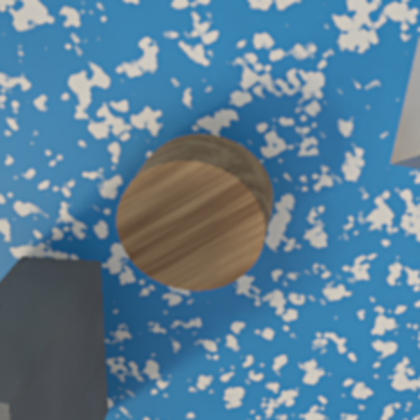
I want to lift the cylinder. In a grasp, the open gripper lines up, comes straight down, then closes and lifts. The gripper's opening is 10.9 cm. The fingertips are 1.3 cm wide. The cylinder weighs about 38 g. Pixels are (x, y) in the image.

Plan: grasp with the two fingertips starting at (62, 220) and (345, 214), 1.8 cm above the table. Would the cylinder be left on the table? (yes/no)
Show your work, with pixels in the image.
Way in: clear.
The fingers overlap it by 0.8 cm from their tips.
Width at the pads: 5.5 cm
Once gripped, the pads press on it head-on.
Weight: about 38 g
Center of mass: (198, 211), 0.0 cm horizontally from the middle of where it's gripped
The pads can hold that.
Answer: no
